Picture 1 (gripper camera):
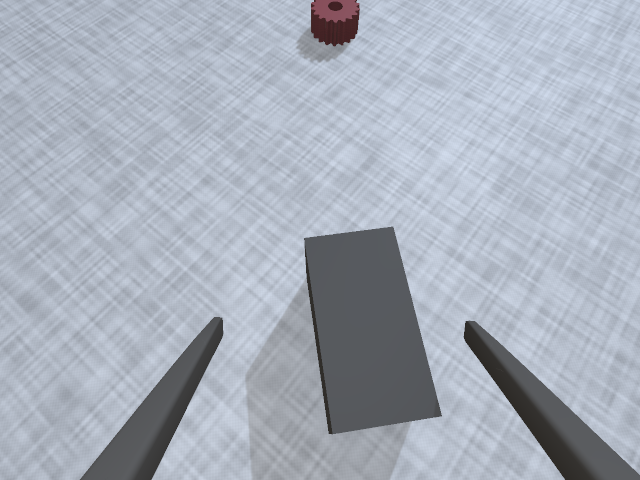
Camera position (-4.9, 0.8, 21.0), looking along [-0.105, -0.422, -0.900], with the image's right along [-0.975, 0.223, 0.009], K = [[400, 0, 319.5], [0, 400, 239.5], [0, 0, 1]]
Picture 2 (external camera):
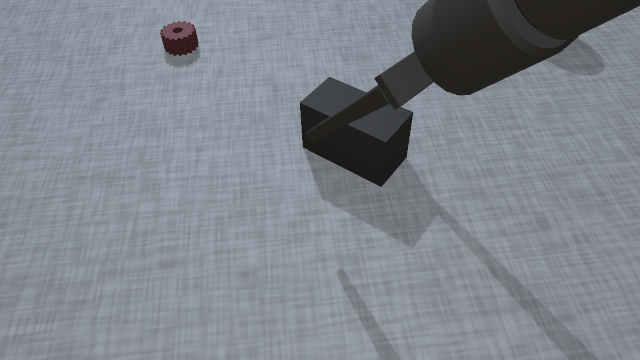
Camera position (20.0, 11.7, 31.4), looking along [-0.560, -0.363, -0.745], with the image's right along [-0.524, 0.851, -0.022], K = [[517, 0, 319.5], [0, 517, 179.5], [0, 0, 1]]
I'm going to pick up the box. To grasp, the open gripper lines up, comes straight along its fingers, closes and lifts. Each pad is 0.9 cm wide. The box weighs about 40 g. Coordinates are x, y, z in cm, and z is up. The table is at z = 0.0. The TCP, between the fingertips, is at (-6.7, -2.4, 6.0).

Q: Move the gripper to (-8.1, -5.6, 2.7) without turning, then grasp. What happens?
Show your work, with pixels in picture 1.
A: Open fingertips: (258, 272) and (444, 274)
Their height above the table: 2.7 cm
Way in: clear.
The fingers overlap it by 3.3 cm from their tips.
Width at the pads: 4.4 cm
Once gripped, the pads press on it head-on.
Weight: about 40 g
Center of mass: (360, 332)
The pads can hold that.
Answer: It's held firmly, and lifts cleanly.

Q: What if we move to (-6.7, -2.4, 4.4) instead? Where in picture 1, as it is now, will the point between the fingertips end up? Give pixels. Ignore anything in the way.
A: (341, 337)

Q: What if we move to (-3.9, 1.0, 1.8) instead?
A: (293, 441)

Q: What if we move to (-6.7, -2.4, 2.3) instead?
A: (339, 346)

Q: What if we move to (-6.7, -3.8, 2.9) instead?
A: (331, 313)
